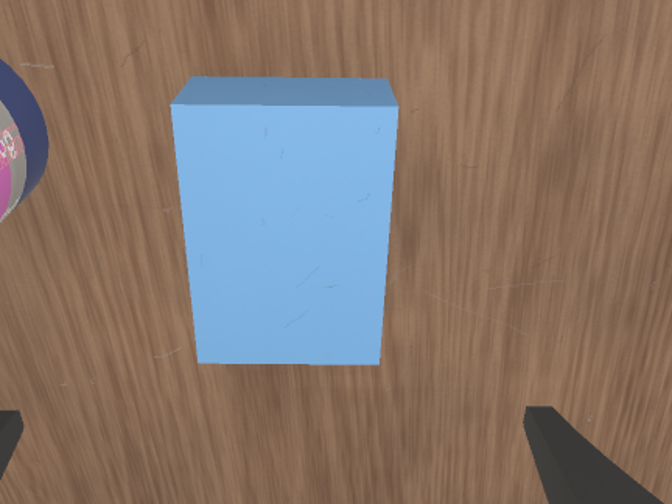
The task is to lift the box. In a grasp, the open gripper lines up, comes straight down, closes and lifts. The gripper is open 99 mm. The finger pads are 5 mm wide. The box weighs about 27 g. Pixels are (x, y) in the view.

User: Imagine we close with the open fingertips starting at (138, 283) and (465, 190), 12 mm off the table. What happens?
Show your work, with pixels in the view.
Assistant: Way in: clear.
The fingers overlap it by 14 mm from their tips.
Width at the pads: 57 mm
Once gripped, the pads press on it about 15° from head-on.
Weight: about 27 g
Center of mass: (289, 226), 6 mm horizontally from the middle of where it's gripped
The pads can hold that.
Answer: It's held firmly, and lifts cleanly.
